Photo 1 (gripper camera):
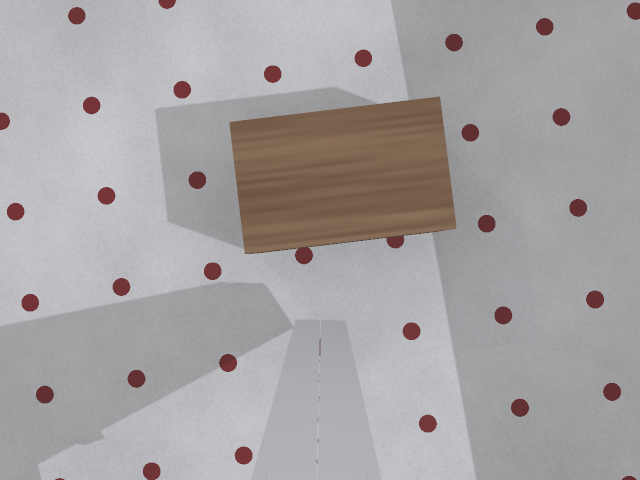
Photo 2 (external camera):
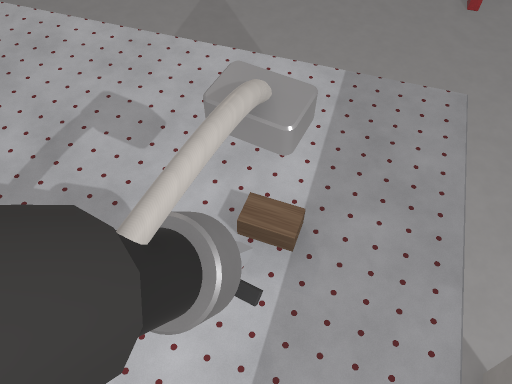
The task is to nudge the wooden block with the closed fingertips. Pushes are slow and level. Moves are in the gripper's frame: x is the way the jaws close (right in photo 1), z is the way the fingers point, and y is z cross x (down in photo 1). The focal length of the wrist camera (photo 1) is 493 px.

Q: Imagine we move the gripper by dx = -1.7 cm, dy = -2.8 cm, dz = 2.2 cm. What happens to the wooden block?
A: It slides, and turns clockwise by about 35° (seen from above).

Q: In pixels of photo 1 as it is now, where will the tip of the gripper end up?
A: (255, 190)

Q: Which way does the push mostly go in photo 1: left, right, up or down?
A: up

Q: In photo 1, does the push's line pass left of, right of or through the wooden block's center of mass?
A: Left of it

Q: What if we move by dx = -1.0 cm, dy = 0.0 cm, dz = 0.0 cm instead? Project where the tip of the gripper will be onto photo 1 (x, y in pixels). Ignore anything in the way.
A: (280, 331)

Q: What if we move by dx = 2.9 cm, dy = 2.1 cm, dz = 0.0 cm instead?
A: (423, 386)
